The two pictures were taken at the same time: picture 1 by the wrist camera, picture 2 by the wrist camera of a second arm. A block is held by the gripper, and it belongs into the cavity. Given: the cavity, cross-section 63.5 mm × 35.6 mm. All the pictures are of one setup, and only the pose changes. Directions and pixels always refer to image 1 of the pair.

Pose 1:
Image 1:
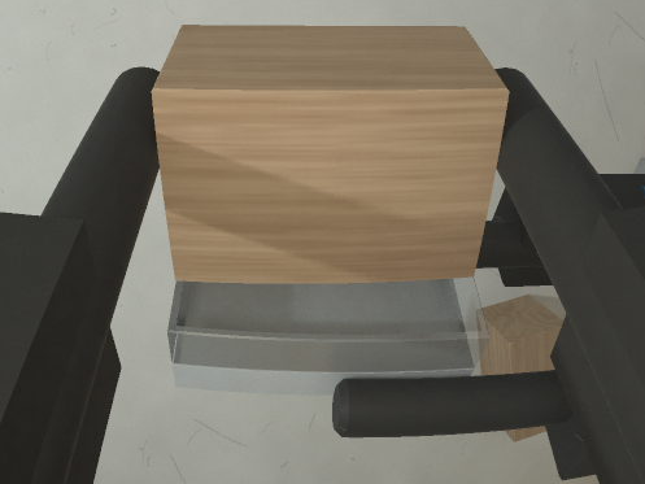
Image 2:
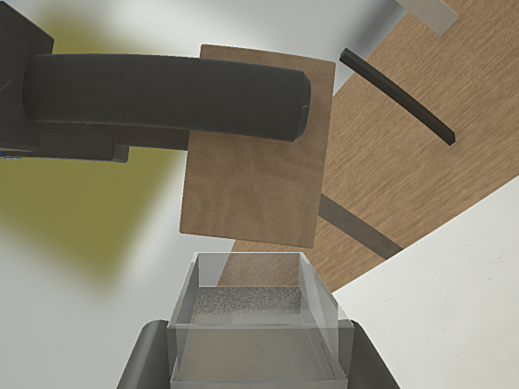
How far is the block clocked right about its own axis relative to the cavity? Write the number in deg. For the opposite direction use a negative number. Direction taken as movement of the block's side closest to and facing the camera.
0
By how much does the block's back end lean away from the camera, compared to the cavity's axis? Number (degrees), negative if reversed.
6
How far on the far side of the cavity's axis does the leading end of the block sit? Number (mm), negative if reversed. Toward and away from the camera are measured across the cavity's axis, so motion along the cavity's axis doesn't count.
-3.5
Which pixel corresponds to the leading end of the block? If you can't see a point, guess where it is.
(323, 236)
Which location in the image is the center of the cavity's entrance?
(329, 269)
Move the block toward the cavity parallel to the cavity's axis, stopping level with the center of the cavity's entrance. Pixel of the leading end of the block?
(317, 280)

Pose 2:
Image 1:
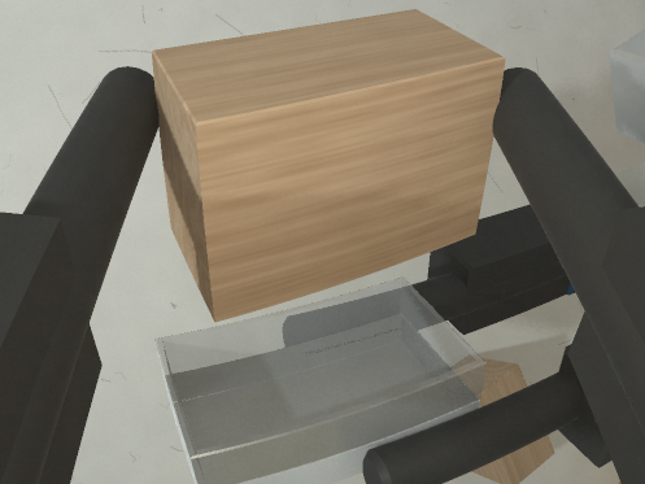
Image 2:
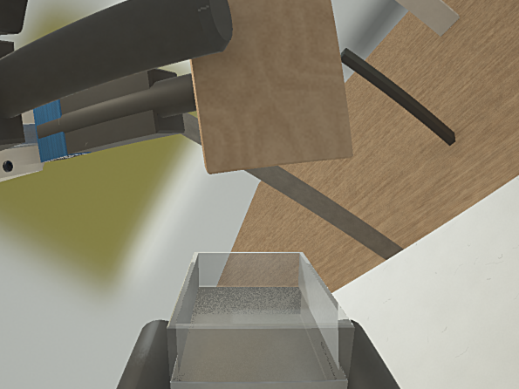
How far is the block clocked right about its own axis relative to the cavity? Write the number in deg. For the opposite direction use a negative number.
4
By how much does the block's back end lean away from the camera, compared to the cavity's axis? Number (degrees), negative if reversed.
-7
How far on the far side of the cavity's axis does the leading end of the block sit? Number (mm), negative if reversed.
2.7
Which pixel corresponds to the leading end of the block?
(323, 236)
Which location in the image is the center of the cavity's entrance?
(314, 357)
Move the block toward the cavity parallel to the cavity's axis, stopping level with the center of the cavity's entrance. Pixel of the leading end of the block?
(327, 348)

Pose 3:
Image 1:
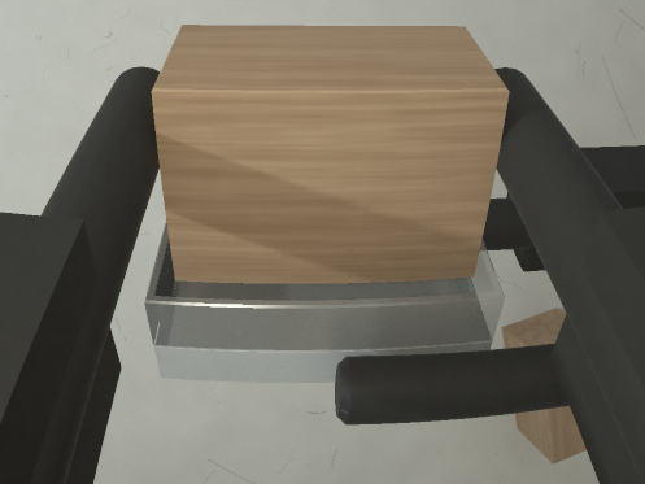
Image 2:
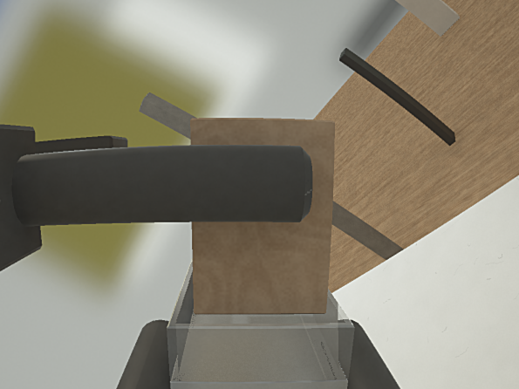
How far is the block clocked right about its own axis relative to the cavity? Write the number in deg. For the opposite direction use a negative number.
0
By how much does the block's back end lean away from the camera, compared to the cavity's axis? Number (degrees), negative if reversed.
0
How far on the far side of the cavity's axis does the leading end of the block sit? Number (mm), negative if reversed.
0.0
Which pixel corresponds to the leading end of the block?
(323, 236)
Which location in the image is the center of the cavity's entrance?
(323, 238)
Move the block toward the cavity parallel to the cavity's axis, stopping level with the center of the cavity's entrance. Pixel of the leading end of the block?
(323, 238)

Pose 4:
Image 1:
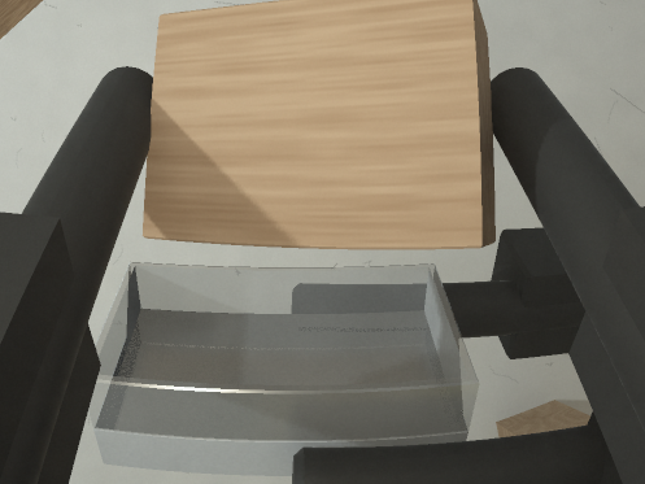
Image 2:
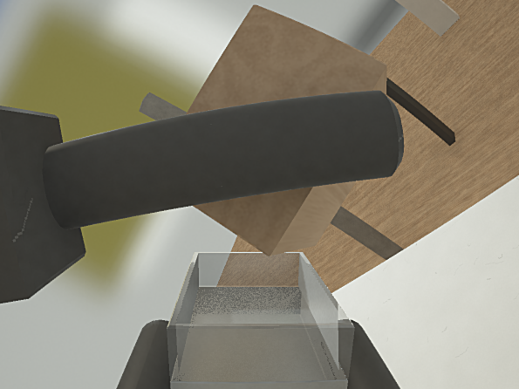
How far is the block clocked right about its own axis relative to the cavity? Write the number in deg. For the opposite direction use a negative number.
-22
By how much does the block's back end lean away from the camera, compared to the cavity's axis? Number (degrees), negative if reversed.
30
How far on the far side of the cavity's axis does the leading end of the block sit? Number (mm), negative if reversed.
-1.3
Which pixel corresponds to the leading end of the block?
(325, 246)
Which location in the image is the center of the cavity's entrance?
(280, 321)
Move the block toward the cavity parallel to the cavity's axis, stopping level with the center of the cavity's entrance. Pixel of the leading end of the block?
(323, 326)

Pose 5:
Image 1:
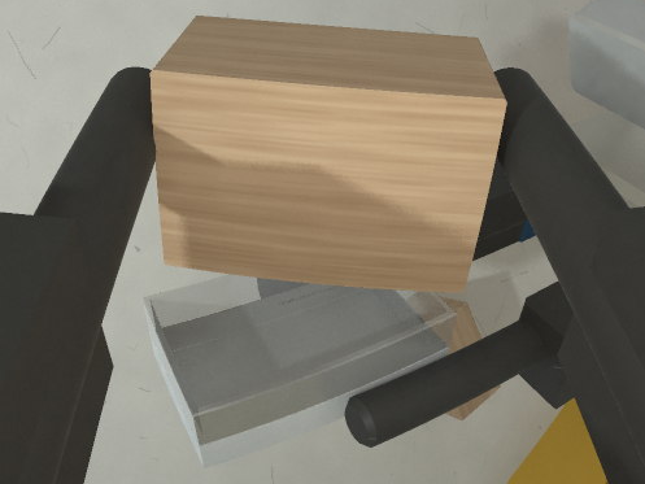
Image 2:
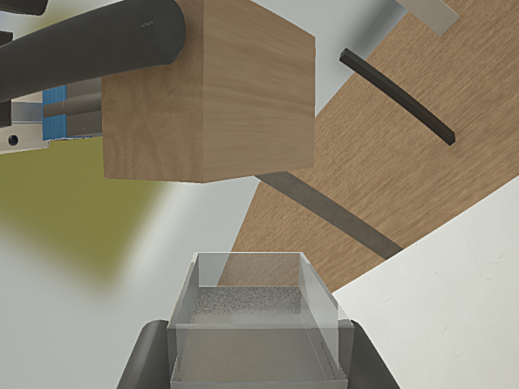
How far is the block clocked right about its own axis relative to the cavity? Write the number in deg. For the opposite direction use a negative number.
-32
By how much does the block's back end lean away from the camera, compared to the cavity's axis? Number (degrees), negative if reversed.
1
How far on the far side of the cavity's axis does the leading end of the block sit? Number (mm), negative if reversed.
-7.3
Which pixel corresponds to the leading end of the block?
(318, 238)
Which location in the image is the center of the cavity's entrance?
(297, 310)
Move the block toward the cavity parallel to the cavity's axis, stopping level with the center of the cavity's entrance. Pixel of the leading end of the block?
(315, 333)
